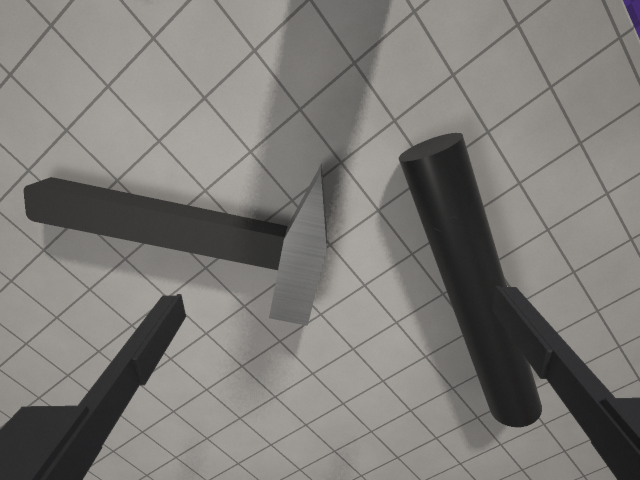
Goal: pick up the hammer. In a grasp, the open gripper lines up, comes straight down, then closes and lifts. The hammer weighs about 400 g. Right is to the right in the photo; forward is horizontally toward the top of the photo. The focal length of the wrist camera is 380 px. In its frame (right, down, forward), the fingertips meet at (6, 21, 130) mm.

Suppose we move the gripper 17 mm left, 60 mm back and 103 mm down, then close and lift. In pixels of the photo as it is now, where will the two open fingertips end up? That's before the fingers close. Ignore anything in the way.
(227, 297) and (388, 293)

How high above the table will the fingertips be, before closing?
8 mm

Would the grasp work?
Yes.

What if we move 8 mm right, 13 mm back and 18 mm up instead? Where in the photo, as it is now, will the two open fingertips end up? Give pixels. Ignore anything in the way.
(194, 371) and (534, 365)

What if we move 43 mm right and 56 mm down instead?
(312, 242) and (537, 235)

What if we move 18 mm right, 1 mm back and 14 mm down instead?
(245, 288) and (527, 280)

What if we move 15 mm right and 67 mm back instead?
(241, 443) and (499, 440)
